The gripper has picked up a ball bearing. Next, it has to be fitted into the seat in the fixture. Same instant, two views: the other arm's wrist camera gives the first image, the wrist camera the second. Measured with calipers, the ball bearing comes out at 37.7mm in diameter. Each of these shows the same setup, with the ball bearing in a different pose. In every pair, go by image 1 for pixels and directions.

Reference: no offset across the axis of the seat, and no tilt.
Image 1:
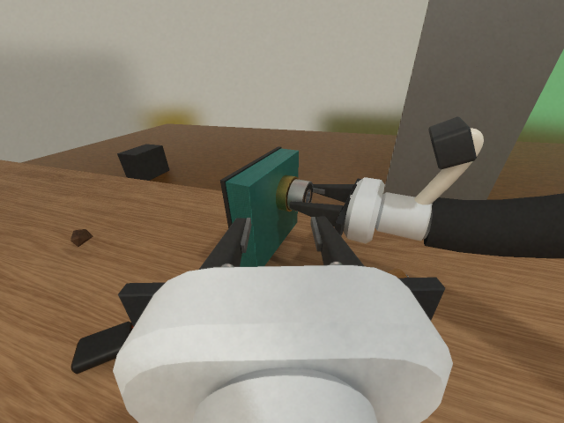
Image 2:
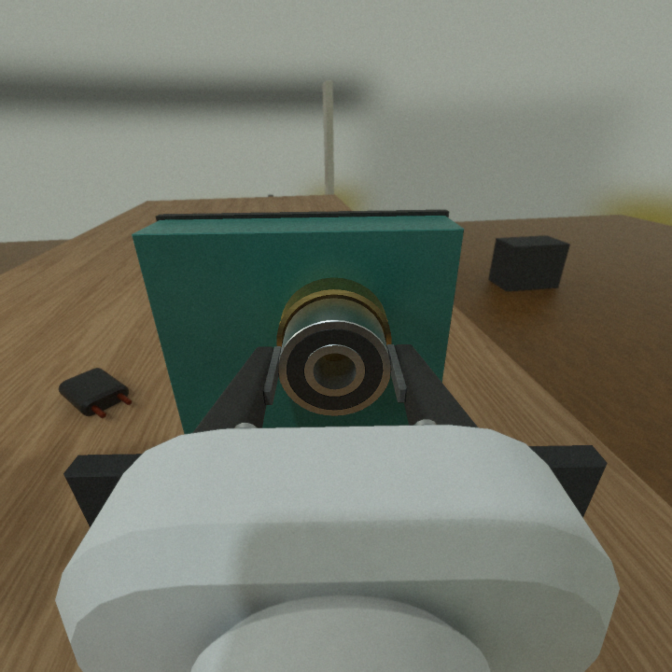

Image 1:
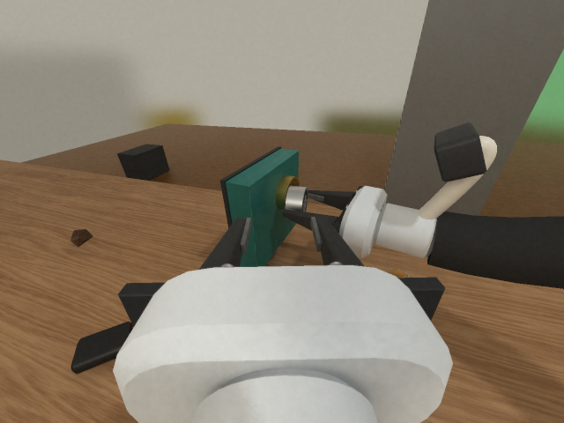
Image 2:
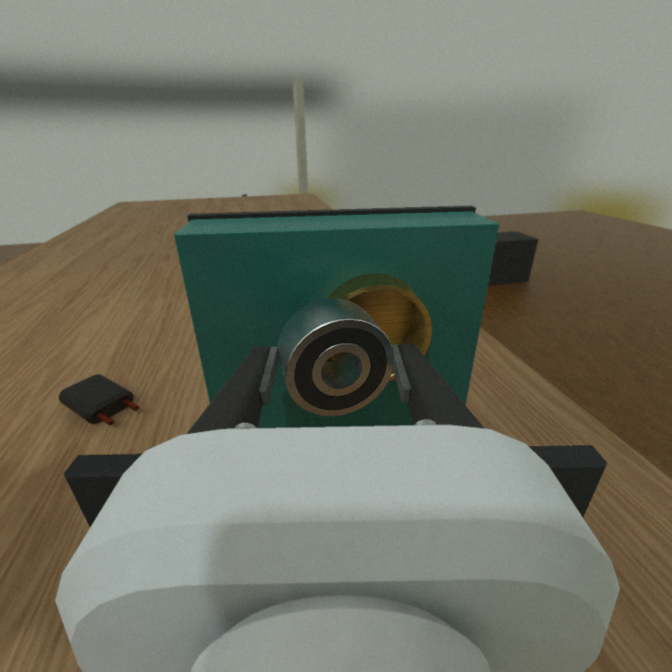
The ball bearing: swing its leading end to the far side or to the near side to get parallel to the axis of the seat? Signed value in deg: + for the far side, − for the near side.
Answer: 9
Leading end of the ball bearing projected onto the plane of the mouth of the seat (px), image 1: [286, 201]

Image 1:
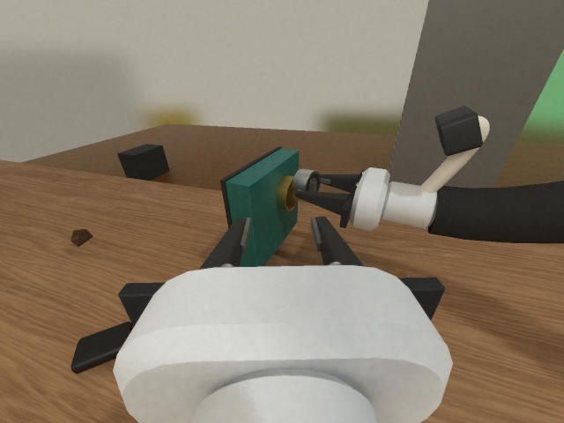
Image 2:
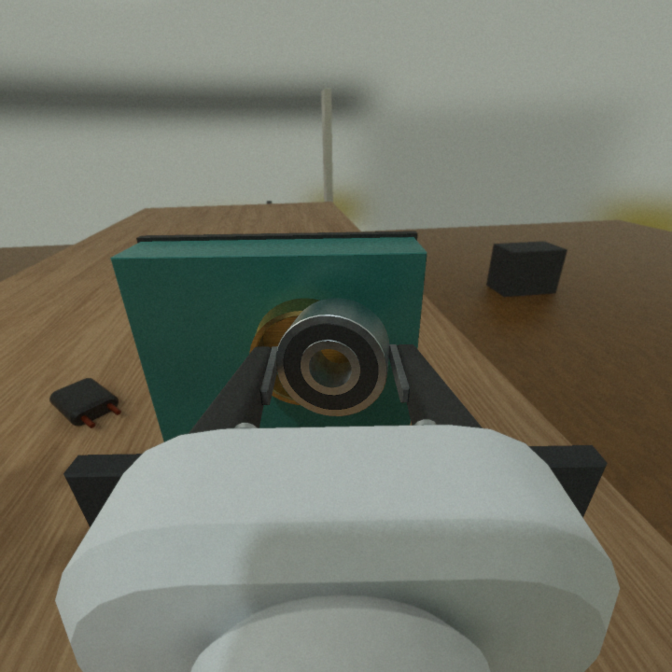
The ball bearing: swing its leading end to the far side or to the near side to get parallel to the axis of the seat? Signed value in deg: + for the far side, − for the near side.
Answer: -11
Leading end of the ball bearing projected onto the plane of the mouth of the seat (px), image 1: [297, 183]

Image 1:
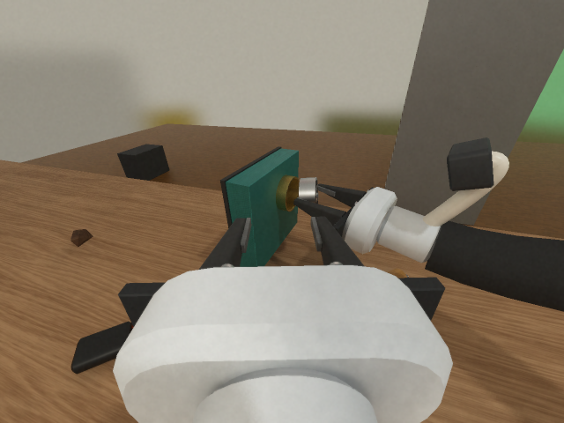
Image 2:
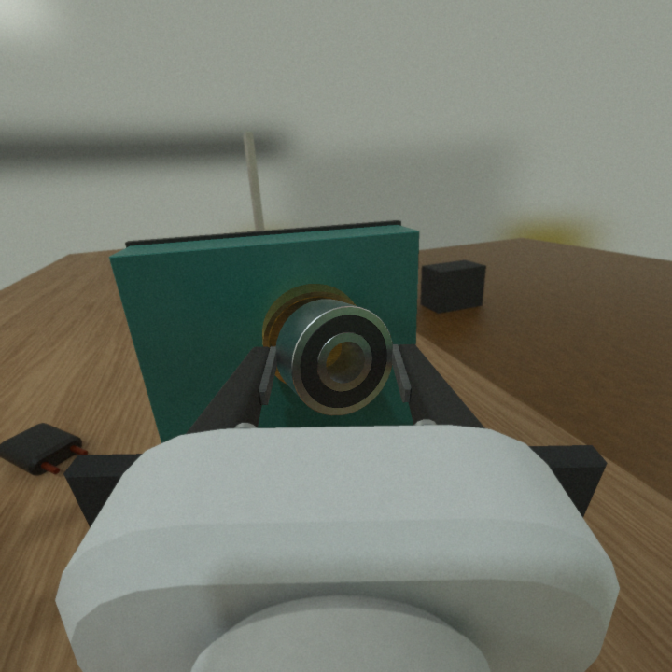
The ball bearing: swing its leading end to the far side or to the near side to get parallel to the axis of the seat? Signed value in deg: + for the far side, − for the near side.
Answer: 9
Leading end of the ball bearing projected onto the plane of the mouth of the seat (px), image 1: [293, 192]
